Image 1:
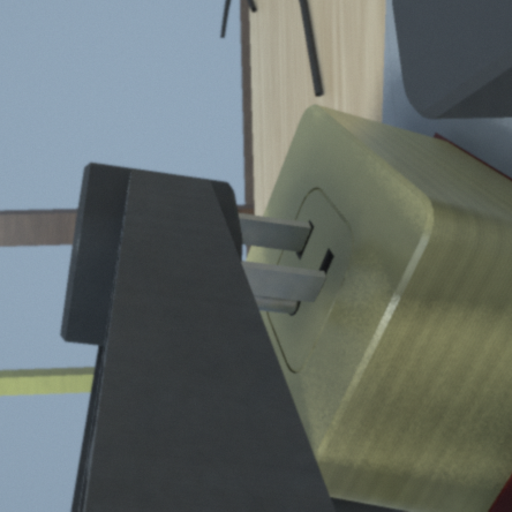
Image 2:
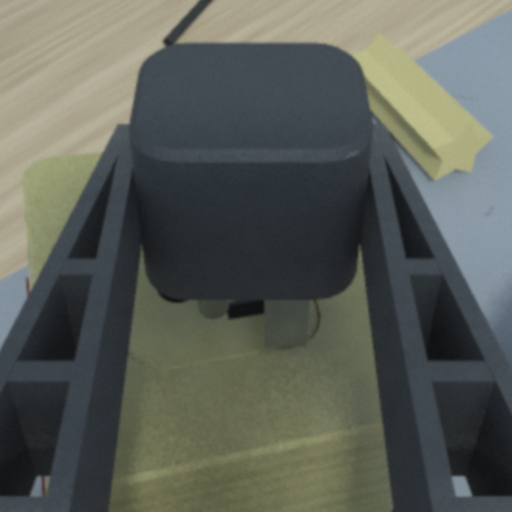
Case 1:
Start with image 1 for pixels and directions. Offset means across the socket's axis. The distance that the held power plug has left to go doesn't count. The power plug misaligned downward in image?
Yes
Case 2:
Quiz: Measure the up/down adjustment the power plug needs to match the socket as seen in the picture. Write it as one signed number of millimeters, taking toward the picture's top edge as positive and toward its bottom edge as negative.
+1 mm
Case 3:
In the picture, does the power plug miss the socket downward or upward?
It misses downward in the picture.
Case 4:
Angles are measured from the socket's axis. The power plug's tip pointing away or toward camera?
toward
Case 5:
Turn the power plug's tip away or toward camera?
away
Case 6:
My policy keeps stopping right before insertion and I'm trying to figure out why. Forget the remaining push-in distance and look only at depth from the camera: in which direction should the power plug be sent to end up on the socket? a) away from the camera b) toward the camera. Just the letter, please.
a
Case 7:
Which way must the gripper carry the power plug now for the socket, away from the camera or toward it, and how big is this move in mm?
Away from the camera, 11 mm.
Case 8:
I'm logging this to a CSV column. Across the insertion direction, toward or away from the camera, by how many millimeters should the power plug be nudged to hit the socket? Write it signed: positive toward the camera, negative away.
-11
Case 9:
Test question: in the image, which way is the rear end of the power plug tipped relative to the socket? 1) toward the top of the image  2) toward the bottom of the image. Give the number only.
2
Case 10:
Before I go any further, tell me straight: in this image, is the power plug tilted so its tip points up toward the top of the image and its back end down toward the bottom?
Yes
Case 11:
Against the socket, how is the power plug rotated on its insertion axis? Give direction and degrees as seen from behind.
Clockwise 16°
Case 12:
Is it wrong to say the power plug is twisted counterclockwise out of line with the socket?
Yes
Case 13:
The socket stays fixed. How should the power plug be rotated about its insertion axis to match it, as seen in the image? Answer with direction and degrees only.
counterclockwise 16 degrees
